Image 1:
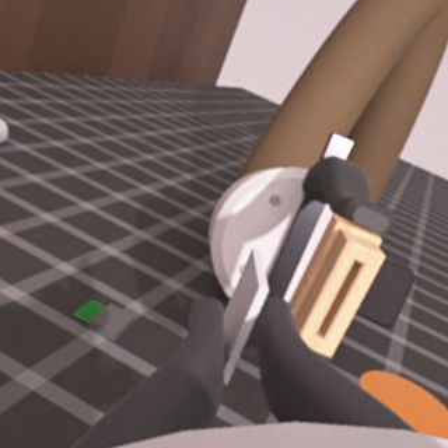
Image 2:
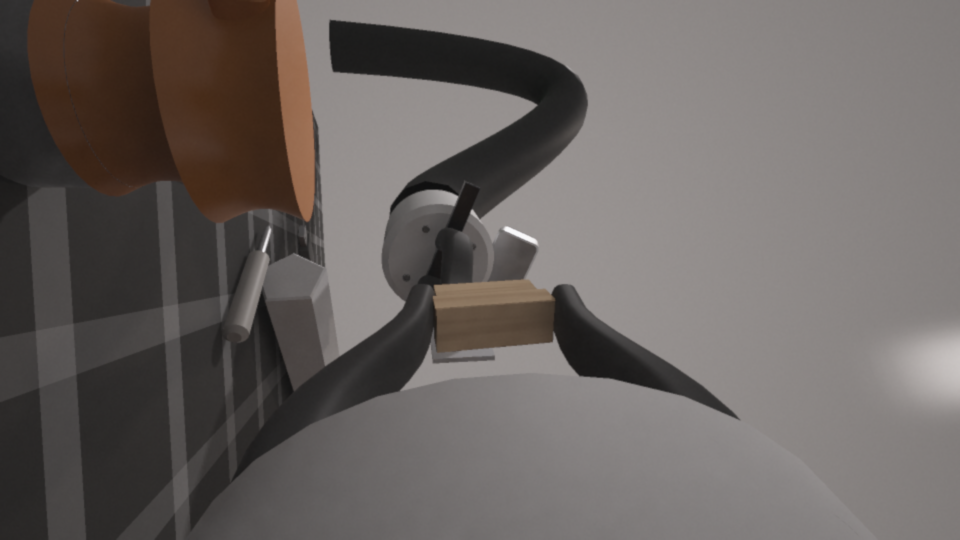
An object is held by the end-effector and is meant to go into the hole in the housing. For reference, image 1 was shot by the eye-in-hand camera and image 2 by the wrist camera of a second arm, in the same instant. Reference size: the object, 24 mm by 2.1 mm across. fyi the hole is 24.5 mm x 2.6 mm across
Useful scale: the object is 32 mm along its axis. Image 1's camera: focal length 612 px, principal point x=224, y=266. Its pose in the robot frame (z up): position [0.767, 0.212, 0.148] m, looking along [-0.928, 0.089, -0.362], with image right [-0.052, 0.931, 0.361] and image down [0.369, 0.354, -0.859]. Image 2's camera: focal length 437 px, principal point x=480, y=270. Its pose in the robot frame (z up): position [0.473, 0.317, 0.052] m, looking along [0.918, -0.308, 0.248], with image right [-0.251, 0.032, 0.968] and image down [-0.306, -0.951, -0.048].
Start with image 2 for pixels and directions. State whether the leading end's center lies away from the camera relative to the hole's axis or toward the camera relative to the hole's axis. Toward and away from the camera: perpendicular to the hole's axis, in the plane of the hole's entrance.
Away

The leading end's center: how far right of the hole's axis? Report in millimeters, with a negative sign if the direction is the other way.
-14

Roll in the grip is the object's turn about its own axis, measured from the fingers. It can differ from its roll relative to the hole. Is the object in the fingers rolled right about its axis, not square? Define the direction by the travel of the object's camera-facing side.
No

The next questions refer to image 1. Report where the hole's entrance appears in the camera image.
x=339, y=301

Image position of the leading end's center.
x=238, y=288

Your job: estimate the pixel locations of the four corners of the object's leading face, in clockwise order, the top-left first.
x=252, y=246, x=259, y=249, x=226, y=328, x=218, y=326

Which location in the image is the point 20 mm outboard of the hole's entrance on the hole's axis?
x=351, y=330

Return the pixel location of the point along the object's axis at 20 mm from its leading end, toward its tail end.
x=241, y=316

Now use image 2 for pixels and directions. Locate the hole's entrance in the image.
x=481, y=297

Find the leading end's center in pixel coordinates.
x=464, y=359

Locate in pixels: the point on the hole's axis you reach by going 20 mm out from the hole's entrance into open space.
x=472, y=278

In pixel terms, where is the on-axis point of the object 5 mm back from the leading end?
x=462, y=353

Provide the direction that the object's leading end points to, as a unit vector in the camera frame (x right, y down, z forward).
[0.16, 0.33, -0.93]

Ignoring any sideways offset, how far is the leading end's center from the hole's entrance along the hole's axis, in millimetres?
6 mm

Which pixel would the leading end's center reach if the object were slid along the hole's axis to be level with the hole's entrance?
x=466, y=368

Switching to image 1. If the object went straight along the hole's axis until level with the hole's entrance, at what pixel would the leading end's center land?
x=239, y=280

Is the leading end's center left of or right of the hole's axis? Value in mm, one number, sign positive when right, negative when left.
-26

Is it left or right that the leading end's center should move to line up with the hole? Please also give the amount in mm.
Right, 26 mm
